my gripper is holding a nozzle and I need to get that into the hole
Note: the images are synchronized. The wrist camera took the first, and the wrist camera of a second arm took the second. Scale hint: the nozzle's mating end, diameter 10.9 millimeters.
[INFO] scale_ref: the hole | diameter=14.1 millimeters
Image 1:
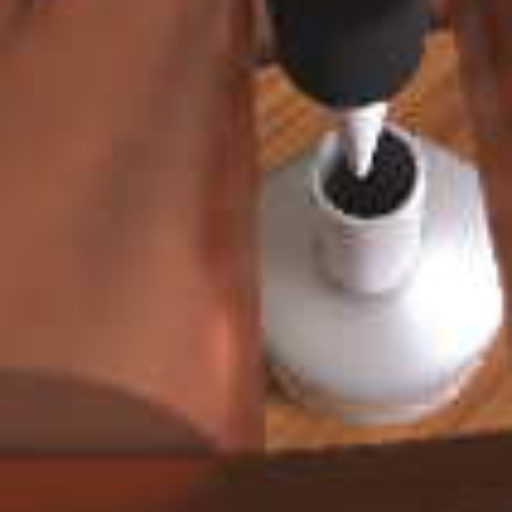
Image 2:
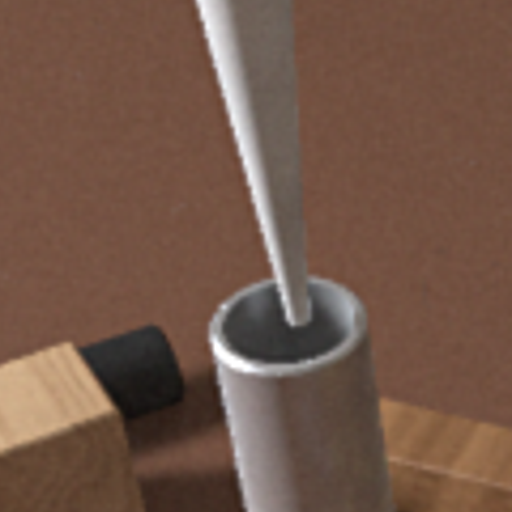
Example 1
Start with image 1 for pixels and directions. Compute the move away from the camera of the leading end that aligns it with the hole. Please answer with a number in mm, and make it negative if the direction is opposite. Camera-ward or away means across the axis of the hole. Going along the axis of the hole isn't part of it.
0
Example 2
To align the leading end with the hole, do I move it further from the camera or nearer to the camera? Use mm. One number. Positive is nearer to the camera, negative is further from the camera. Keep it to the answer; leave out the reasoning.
0
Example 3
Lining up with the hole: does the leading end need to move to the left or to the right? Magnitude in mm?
1 mm right
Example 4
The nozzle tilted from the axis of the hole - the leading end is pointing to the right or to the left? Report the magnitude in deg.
0°
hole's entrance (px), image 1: (367, 171)
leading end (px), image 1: (359, 169)
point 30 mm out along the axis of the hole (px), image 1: (364, 104)
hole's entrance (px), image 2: (288, 322)
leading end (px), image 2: (299, 320)
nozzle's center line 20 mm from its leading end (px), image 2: (272, 158)
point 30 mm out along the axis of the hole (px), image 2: (245, 72)
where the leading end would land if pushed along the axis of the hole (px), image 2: (299, 321)
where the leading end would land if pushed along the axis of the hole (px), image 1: (359, 170)
